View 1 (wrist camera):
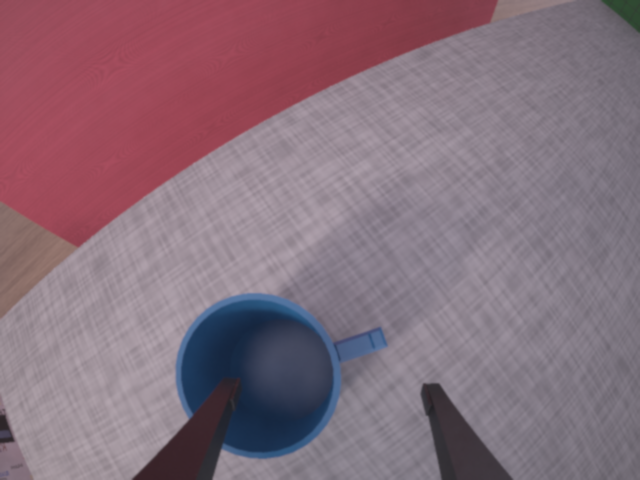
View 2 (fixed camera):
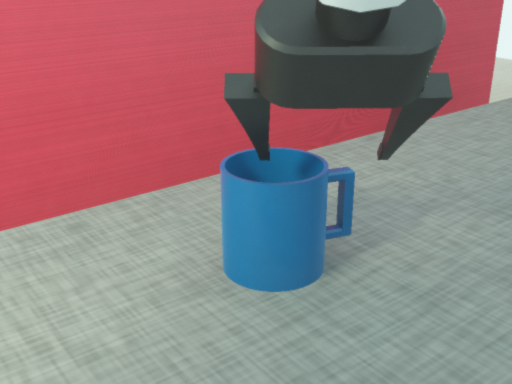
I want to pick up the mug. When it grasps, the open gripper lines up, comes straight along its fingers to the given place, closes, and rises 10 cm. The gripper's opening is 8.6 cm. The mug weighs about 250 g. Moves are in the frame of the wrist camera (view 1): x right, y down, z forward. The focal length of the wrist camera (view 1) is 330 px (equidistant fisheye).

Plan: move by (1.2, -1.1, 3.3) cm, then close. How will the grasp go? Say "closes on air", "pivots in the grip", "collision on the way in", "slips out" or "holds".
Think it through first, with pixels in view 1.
Open fingertips: (274, 343) and (426, 345)
Their height above the table: 7.3 cm
Way in: clear.
The fingers overlap it by 2.9 cm from their tips.
Width at the pads: 3.4 cm
Once gripped, the pads press on it about 15° from head-on.
Weight: about 250 g
Center of mass: (280, 370)
The pads can hold that.
Answer: holds
